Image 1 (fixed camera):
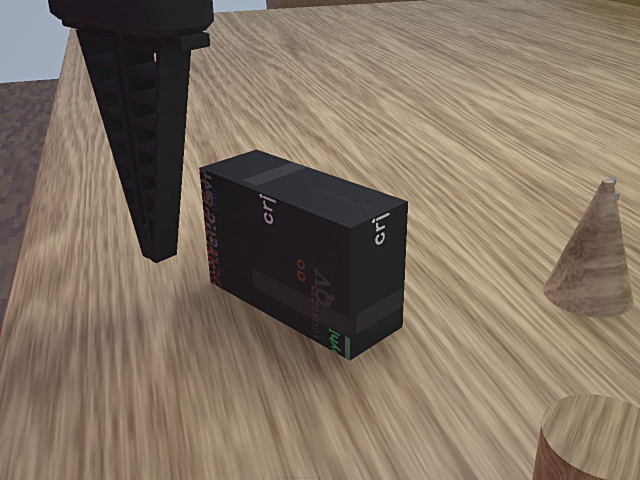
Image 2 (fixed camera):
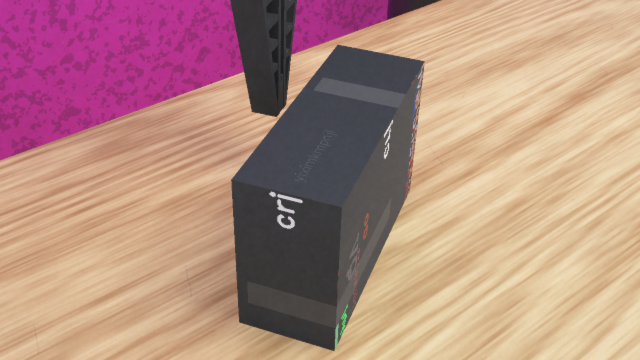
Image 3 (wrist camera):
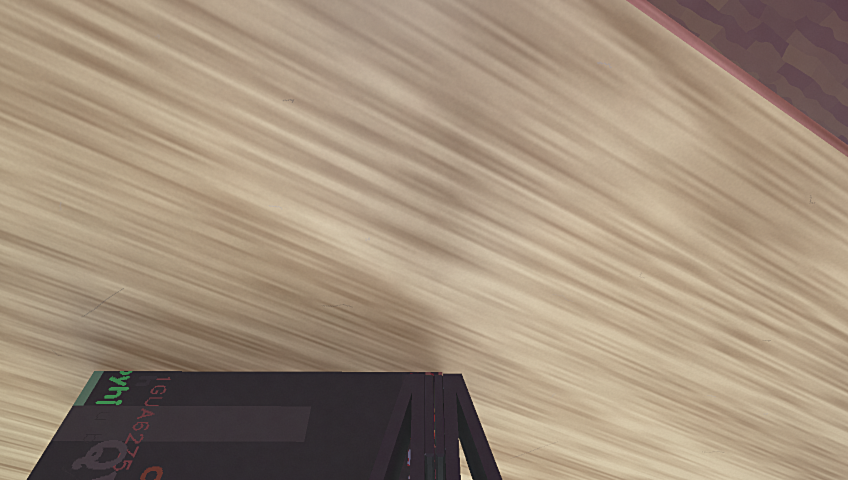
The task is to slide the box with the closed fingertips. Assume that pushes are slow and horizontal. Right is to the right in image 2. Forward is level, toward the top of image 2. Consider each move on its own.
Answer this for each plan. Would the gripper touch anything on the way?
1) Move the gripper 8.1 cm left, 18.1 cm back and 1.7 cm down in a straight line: No.
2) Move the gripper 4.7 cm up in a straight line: No.
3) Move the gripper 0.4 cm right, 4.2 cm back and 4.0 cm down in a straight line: Yes.
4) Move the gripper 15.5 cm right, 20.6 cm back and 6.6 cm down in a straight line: Yes.
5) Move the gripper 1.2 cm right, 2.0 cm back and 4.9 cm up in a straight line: No.
